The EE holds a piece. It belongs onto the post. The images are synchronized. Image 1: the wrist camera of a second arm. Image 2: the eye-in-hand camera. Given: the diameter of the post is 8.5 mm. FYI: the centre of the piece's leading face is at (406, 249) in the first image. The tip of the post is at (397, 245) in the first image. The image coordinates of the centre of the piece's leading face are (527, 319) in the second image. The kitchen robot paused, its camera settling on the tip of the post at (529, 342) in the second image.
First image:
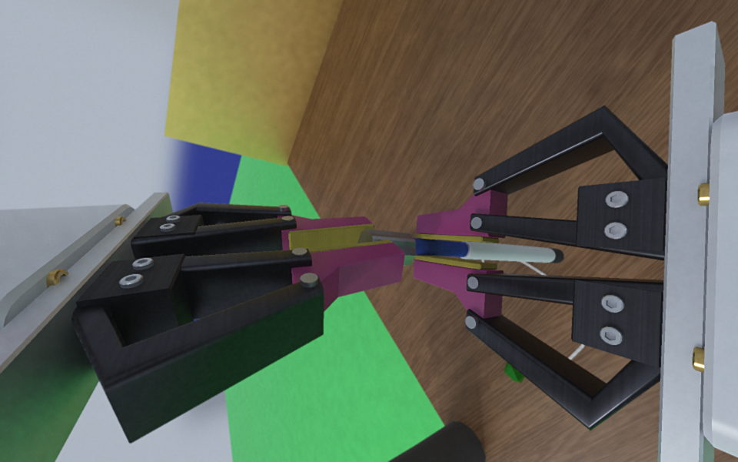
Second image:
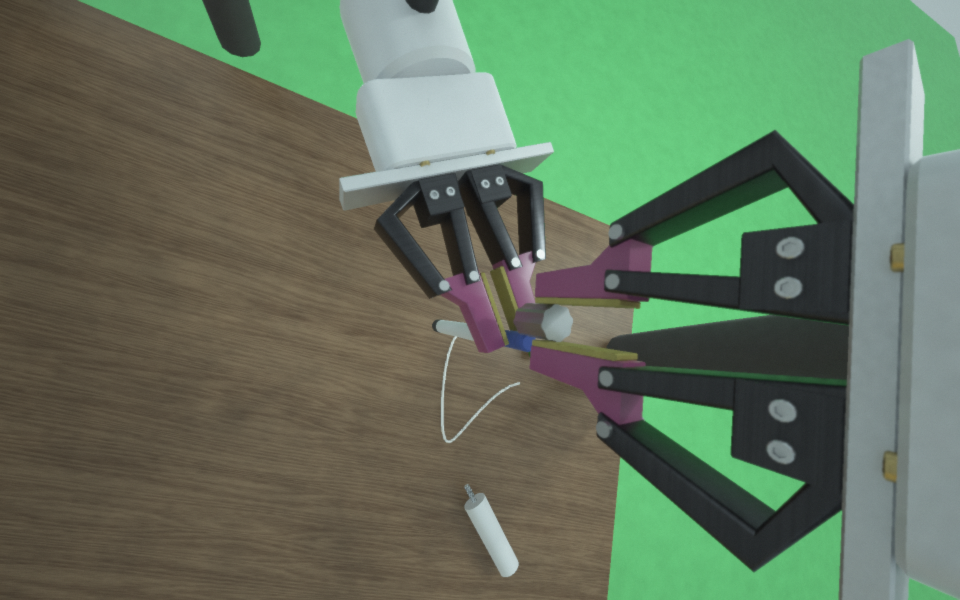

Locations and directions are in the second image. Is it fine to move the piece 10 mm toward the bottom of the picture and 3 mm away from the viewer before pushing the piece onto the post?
Yes. It's already straight, so go ahead.
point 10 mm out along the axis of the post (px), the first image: (380, 244)
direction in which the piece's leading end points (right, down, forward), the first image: [0.90, 0.09, 0.43]
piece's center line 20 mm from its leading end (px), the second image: (555, 323)
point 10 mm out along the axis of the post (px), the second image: (541, 345)
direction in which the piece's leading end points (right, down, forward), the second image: [-0.39, 0.00, 0.92]
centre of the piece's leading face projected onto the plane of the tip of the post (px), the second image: (525, 319)
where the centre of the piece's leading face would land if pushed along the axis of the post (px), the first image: (410, 249)
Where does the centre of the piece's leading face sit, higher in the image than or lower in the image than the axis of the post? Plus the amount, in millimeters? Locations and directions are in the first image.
lower, 2 mm
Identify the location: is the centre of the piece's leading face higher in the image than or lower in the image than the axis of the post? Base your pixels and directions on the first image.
lower
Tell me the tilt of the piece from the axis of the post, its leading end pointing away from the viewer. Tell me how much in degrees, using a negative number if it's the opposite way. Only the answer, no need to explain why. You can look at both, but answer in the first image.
-1
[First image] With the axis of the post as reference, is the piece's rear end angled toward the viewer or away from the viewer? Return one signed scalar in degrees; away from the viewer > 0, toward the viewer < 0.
1
